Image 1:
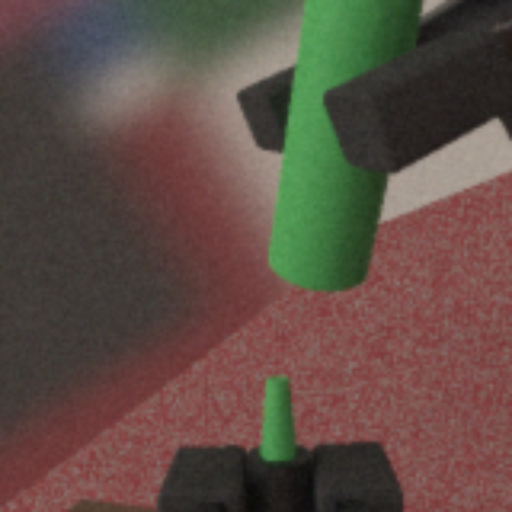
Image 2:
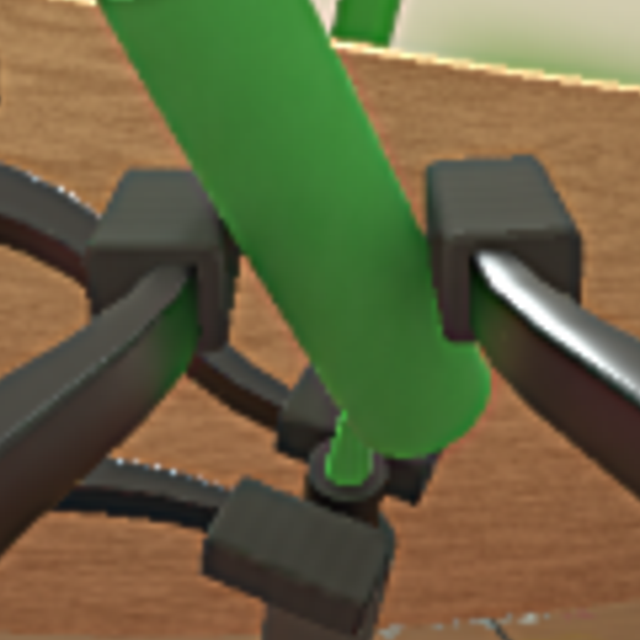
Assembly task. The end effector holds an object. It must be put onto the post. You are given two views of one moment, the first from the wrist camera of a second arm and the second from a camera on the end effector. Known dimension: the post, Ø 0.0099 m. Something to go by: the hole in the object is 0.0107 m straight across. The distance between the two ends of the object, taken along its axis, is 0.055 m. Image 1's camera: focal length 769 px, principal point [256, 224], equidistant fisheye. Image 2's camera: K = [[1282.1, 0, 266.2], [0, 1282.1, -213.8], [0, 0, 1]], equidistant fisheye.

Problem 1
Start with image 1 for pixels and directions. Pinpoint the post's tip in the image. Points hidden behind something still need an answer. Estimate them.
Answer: [277, 378]
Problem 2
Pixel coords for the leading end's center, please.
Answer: [318, 265]
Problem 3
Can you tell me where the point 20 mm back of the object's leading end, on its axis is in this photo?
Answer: [342, 129]
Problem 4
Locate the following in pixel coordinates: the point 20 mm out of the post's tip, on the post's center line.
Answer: [274, 225]
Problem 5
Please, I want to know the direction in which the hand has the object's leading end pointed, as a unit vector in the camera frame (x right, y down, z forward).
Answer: [-0.12, 0.88, 0.47]
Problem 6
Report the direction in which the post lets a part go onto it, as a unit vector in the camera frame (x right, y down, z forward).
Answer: [0.03, 1.00, 0.08]
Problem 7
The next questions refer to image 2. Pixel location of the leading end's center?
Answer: [420, 398]
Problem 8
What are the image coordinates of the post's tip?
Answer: [356, 414]
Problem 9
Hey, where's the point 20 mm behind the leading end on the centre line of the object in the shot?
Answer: [347, 266]
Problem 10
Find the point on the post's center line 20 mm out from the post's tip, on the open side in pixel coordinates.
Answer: [376, 291]
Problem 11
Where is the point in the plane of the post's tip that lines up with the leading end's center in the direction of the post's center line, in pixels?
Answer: [402, 478]
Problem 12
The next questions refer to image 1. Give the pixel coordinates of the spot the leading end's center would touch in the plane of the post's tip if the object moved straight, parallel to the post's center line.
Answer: [319, 363]
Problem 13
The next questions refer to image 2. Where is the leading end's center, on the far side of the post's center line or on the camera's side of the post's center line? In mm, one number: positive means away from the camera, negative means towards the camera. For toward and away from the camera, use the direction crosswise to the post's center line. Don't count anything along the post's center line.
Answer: -7.3
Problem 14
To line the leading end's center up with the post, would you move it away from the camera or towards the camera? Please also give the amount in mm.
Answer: 7.3 mm away
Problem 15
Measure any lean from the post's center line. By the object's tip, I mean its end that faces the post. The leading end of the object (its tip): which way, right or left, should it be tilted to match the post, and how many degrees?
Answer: Left, 25°
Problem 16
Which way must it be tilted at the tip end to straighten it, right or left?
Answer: left
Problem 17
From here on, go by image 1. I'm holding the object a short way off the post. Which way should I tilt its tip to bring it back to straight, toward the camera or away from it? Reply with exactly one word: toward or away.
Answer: toward
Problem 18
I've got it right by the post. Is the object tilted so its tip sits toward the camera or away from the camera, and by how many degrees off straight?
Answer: Tip away from the camera, 23°
